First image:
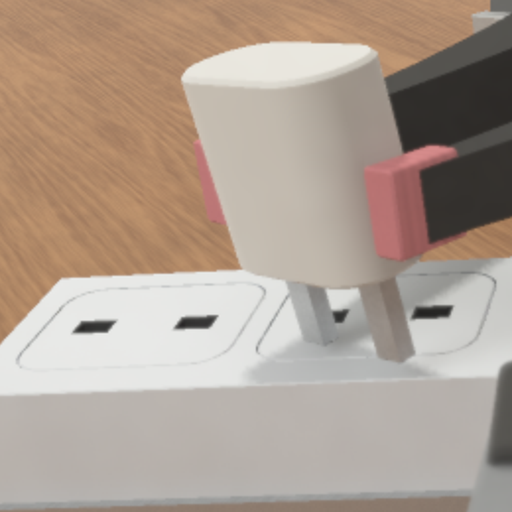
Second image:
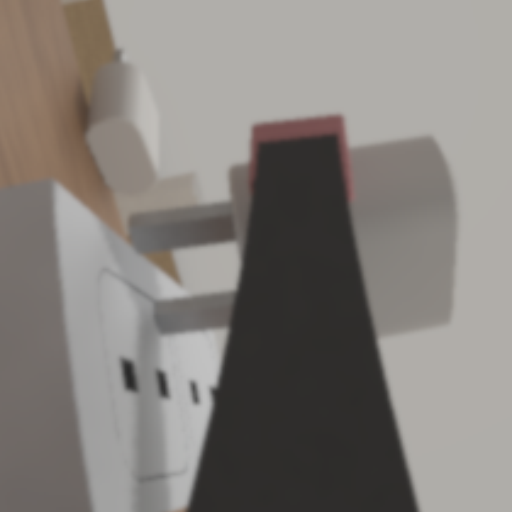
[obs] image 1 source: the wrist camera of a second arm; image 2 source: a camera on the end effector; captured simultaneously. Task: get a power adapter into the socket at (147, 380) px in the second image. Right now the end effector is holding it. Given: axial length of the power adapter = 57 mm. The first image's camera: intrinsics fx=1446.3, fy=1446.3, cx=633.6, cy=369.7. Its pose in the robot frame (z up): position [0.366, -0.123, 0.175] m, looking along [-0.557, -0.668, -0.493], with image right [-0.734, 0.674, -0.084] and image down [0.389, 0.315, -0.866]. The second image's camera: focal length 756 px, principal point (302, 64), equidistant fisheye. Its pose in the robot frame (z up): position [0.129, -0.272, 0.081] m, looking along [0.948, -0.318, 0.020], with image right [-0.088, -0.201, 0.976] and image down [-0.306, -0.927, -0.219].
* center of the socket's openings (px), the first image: (379, 314)
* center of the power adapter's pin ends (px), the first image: (358, 349)
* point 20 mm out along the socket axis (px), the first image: (362, 224)
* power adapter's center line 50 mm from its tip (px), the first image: (286, 98)
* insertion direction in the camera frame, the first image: [0.08, 0.87, 0.49]
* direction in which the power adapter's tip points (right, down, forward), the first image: [0.17, 0.88, 0.44]
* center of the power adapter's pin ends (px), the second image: (144, 278)
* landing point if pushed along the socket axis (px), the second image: (131, 281)
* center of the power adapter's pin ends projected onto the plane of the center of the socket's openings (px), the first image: (361, 360)
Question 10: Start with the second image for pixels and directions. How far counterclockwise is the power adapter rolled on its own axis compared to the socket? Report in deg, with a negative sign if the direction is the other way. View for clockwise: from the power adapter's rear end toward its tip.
-33.8
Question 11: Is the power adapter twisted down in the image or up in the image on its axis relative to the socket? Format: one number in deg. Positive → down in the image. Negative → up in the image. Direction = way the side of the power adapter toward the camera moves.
-33.8
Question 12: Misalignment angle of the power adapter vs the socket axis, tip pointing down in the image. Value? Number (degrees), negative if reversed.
-3.4
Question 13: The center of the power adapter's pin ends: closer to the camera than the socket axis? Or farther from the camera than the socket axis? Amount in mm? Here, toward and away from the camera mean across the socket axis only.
farther, 2.9 mm
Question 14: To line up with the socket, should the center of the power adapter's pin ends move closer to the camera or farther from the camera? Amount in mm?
closer, 2.9 mm
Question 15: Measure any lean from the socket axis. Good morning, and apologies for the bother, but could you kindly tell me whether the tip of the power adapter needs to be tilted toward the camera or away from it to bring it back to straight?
Away
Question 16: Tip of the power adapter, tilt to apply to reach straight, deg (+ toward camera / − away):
-4.6°
